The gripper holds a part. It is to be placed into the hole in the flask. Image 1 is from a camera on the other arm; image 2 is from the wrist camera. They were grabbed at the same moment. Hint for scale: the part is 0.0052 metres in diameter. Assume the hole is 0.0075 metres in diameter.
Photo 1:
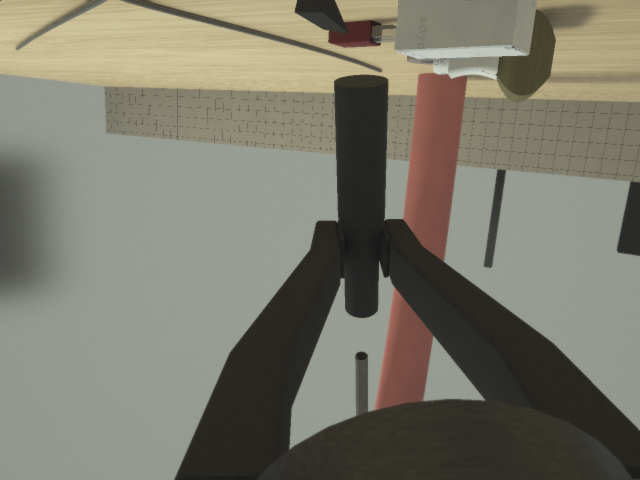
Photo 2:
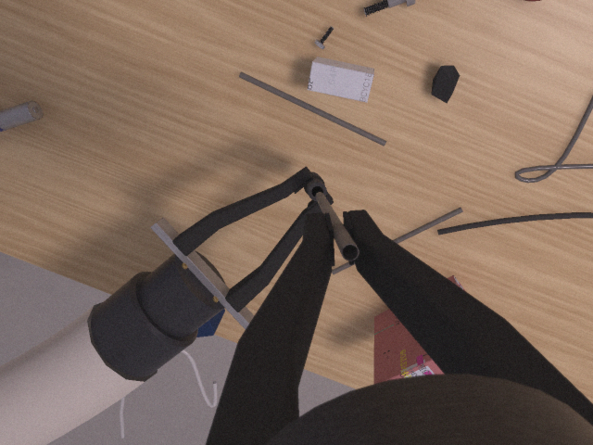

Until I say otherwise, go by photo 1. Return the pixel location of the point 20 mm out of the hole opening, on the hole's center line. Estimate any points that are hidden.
(361, 347)

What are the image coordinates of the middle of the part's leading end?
(361, 356)

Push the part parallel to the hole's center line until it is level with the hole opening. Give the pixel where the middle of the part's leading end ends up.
(361, 307)

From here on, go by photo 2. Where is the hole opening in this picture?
(317, 191)

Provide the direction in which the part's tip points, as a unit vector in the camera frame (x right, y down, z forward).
[-0.01, -0.17, 0.99]

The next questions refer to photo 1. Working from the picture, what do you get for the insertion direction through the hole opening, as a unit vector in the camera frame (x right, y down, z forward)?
[-0.04, -0.86, -0.51]

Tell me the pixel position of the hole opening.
(361, 307)

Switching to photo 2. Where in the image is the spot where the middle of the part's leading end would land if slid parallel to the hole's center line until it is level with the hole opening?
(317, 191)

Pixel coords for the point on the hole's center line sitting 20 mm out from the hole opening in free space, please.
(319, 195)

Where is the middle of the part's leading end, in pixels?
(319, 196)

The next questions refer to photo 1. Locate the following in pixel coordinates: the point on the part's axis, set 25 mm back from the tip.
(361, 399)
